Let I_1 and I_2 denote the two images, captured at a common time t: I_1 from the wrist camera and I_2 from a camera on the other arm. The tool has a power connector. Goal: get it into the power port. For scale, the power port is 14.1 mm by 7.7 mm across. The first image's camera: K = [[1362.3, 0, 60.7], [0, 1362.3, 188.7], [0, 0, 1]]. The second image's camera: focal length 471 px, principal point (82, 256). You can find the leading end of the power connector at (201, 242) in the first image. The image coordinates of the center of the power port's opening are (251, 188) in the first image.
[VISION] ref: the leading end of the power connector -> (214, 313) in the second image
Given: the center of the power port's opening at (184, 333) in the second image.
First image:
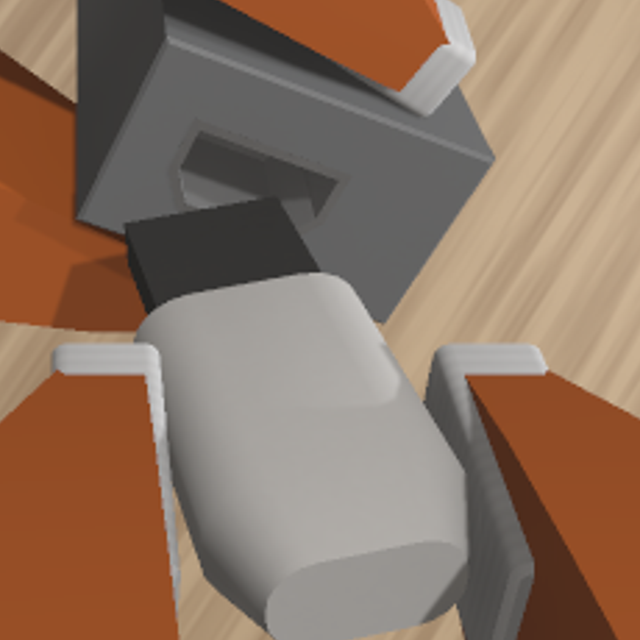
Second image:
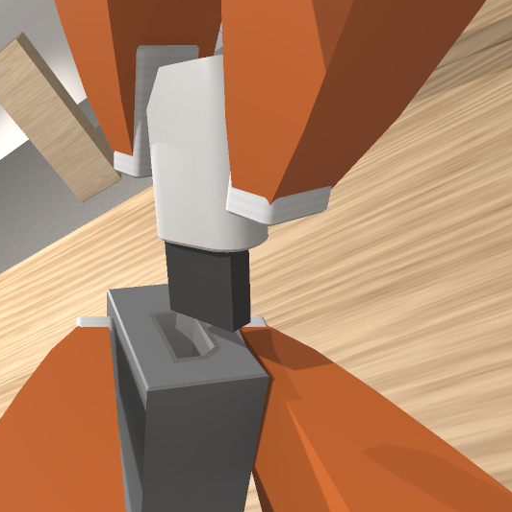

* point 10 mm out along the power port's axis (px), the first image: (264, 250)
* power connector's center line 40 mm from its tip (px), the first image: (359, 576)
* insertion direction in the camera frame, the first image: [0.01, -0.54, 0.84]
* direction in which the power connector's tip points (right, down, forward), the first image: [-0.17, -0.51, 0.85]
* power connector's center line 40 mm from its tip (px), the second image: (200, 71)
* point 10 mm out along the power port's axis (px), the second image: (188, 286)
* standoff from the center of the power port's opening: 6.4 mm
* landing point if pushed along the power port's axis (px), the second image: (210, 343)
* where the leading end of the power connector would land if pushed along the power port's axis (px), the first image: (196, 203)
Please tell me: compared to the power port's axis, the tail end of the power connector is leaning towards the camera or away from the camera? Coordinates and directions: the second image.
away
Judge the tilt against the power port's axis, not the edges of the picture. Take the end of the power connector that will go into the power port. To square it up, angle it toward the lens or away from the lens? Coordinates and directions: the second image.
Away from the lens
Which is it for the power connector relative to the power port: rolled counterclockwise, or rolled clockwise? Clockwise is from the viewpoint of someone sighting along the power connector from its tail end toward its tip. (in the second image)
counterclockwise
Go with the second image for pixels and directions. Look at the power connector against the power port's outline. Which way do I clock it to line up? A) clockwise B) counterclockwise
A
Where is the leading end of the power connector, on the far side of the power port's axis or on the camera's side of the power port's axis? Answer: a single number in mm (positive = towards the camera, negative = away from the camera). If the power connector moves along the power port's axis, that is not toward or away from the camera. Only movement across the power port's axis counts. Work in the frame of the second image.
2.2
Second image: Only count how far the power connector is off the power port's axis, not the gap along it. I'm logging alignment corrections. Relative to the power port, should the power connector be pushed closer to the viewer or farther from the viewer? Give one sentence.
It should be pushed farther from the viewer.
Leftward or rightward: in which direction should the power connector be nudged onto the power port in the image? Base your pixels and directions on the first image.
Rightward
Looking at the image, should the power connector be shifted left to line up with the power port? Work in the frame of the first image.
No
